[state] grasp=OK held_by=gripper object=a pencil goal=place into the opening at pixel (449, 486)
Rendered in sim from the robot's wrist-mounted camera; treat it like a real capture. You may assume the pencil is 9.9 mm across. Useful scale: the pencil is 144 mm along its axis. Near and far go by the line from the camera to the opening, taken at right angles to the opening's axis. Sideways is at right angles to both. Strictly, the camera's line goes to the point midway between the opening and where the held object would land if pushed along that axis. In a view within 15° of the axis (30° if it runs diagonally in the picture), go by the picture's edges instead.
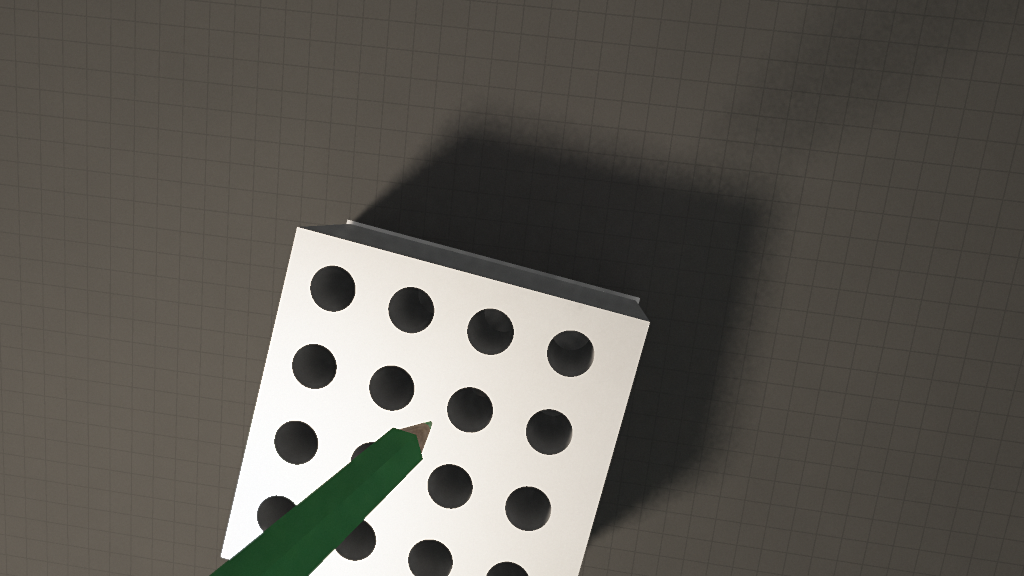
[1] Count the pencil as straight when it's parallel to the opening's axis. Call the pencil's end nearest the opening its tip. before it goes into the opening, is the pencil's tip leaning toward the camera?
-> yes
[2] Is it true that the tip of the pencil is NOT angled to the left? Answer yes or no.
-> yes
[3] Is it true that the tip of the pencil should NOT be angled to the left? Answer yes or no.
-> no
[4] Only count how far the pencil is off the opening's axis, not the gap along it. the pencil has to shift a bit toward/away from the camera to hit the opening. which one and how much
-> away, 24.2 mm
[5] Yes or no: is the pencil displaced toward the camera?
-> Yes
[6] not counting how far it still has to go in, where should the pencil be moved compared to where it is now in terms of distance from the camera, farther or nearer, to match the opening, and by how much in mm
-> farther, 24.2 mm
